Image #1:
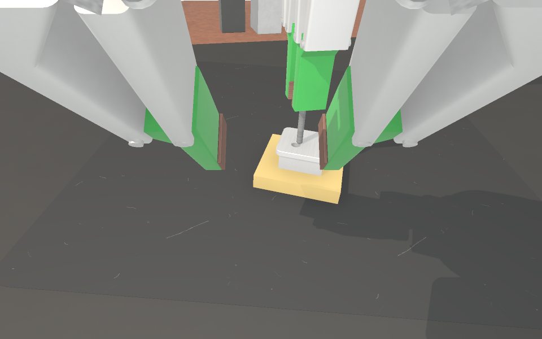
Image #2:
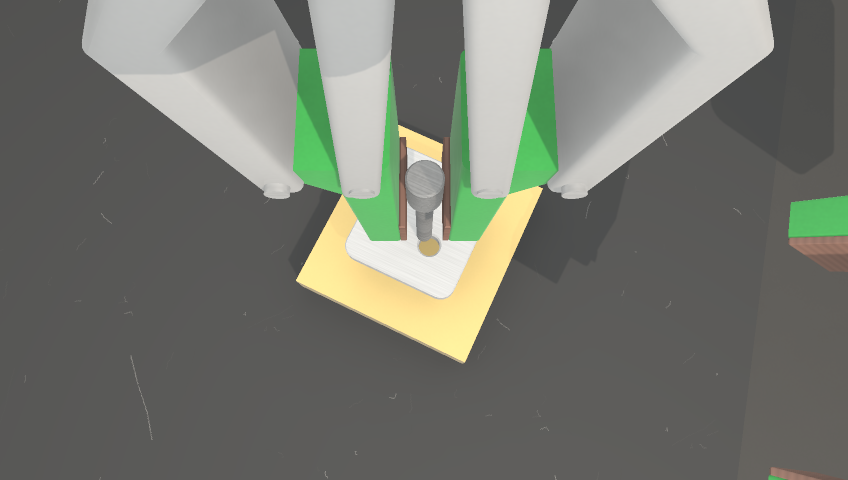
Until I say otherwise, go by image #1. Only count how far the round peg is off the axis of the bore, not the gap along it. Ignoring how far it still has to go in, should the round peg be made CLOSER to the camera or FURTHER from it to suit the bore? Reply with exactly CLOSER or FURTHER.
CLOSER
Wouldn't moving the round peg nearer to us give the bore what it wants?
Yes
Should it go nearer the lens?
Yes
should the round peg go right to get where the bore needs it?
no
